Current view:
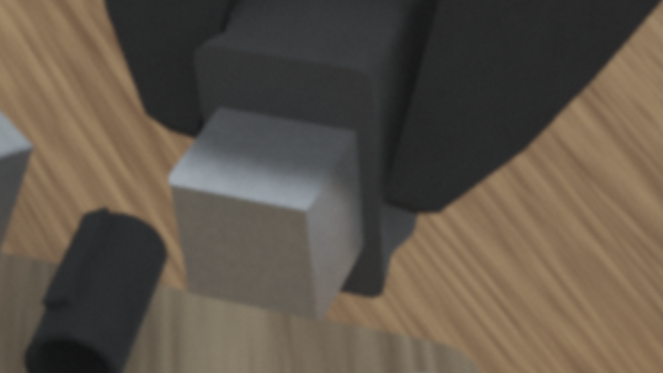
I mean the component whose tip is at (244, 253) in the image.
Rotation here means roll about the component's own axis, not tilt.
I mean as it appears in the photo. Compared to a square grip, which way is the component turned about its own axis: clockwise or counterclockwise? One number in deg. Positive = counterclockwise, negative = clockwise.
11.5
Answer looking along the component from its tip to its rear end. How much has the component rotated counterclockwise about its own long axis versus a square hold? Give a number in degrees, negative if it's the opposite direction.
11.5
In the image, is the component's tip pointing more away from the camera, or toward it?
Toward
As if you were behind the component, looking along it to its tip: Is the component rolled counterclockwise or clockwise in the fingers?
Clockwise
